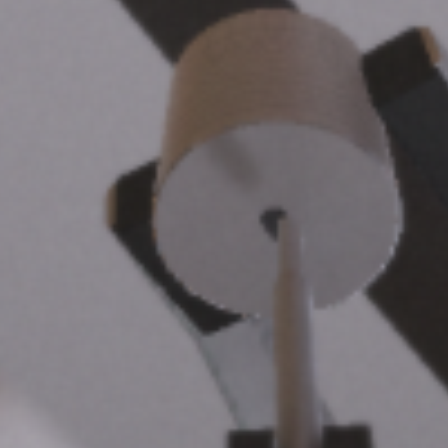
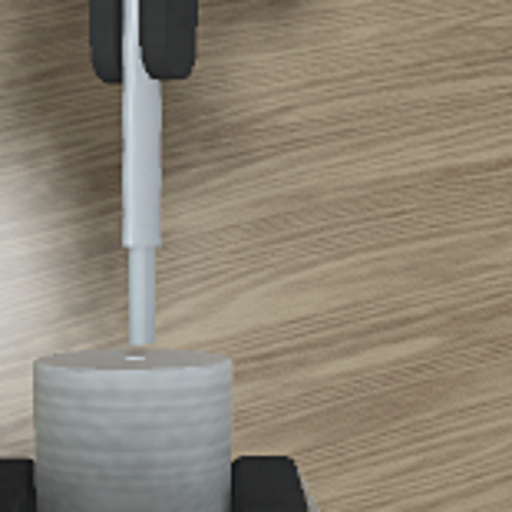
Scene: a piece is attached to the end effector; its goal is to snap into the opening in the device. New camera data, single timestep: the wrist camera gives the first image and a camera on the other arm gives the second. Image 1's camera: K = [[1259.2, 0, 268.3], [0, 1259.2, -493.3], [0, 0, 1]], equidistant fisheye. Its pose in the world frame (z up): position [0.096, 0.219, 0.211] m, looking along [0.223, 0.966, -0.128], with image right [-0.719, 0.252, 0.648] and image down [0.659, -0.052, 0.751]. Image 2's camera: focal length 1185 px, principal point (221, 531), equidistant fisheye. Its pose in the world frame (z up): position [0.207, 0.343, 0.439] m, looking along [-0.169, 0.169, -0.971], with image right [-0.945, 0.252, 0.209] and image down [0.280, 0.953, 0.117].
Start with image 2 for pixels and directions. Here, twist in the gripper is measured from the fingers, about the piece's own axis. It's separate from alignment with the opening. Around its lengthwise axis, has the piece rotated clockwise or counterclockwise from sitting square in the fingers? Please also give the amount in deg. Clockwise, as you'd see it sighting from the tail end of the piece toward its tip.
Hard to tell from this view: probably between 12° clockwise and 18° counterclockwise. A closer look or another angle would help.
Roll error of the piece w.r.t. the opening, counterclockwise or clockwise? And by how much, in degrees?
Can't tell exactly from this view: somewhere between 42° clockwise and 12° clockwise. A closer look or another angle would help.
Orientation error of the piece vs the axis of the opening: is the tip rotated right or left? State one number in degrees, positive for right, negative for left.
0
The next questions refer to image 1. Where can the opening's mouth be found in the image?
(278, 225)
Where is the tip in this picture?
(288, 231)
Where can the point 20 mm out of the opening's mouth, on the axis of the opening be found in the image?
(282, 319)
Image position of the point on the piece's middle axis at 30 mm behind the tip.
(296, 384)
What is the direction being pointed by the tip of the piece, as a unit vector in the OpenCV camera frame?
[-0.01, 0.00, 1.00]
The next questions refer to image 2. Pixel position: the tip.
(141, 343)
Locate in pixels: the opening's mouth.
(134, 358)
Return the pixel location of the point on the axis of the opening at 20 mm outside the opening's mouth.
(133, 226)
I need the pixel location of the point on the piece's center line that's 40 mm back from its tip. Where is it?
(142, 79)
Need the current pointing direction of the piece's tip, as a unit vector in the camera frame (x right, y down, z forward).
[-0.01, 0.97, 0.25]
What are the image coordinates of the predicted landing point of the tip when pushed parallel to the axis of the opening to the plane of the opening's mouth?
(142, 358)
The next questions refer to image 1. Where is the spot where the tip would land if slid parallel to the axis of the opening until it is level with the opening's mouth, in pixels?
(288, 222)
